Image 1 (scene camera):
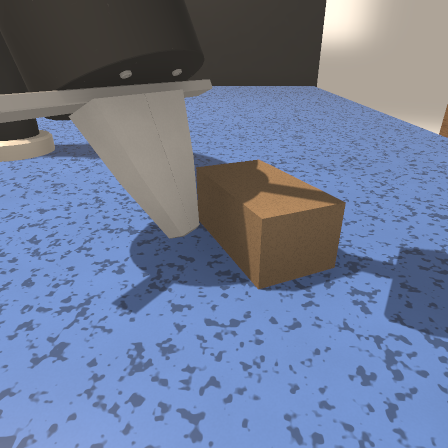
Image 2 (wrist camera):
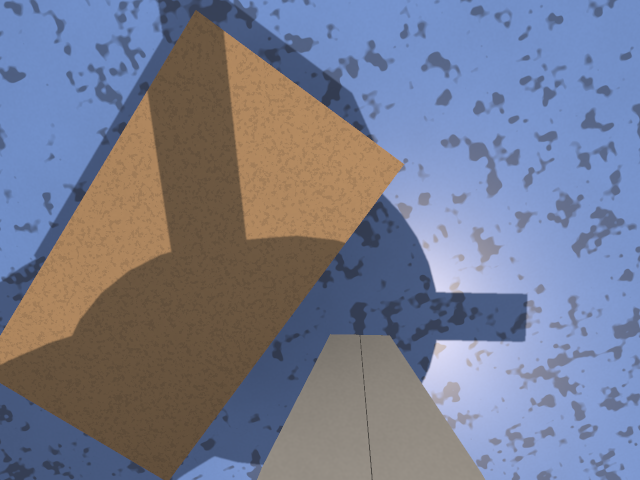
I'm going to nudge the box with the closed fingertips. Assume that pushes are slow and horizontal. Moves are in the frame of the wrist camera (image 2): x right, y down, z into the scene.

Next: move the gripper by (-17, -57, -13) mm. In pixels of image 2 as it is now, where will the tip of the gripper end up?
(289, 114)

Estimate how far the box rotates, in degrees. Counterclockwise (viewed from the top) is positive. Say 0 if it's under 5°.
33
